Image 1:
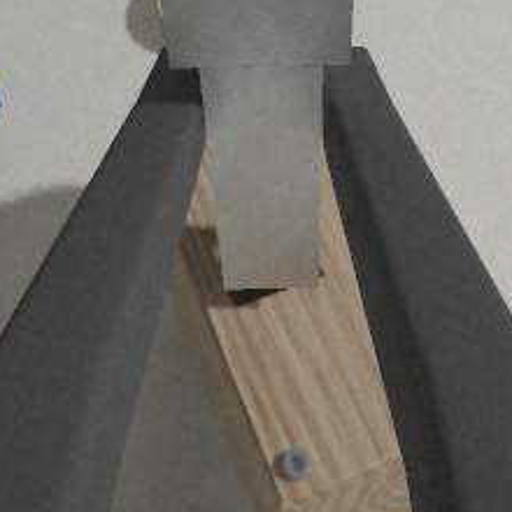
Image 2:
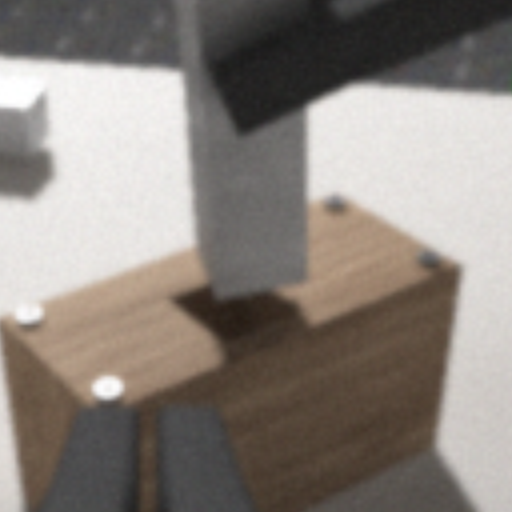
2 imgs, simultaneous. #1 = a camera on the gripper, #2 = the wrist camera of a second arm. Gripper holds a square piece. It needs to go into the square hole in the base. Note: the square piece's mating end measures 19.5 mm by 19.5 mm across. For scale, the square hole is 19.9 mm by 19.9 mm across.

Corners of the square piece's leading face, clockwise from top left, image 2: [195, 249], [282, 233], [307, 282], [215, 299]
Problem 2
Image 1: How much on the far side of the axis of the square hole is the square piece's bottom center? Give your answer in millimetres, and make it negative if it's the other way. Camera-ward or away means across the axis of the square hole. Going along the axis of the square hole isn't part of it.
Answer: -3.8
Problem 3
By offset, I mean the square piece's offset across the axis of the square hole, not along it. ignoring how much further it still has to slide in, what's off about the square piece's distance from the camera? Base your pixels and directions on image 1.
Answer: it's too close
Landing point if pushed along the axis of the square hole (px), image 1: [271, 268]
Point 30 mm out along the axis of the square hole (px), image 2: [235, 176]
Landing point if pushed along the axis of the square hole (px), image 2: [249, 297]
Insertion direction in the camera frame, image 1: [0.00, 0.67, 0.74]
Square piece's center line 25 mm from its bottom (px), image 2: [245, 159]
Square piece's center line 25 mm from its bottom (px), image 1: [268, 174]
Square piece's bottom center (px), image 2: [250, 265]
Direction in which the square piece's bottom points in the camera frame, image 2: [0.09, 0.73, 0.67]
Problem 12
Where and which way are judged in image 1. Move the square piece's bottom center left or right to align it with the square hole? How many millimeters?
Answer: 2.1 mm left
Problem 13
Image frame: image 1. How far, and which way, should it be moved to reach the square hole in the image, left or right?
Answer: 2.1 mm left
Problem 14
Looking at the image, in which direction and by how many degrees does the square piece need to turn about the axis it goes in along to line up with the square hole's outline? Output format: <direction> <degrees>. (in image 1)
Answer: counterclockwise 22
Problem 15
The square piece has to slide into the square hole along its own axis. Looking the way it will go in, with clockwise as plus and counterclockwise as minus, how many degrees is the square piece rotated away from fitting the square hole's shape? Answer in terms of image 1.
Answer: +22°
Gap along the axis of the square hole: 7.9 mm
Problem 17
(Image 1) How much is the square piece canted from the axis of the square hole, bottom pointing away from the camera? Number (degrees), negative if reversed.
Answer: -3
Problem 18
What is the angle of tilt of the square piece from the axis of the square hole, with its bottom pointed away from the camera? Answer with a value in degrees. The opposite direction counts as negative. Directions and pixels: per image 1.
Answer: -3
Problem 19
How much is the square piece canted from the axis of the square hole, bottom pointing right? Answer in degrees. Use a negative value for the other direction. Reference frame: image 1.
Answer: 2
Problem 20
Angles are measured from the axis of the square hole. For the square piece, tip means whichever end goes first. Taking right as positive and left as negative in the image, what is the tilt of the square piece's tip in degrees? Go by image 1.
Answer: 2°
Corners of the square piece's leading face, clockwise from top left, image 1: [227, 212], [315, 211], [319, 288], [224, 289]
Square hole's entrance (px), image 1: [262, 252]
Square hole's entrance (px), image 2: [234, 304]
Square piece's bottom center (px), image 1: [271, 249]
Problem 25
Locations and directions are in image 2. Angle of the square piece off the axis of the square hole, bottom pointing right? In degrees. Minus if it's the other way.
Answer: 3
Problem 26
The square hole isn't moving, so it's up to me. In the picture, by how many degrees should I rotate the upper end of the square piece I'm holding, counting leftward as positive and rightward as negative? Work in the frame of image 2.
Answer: -3°
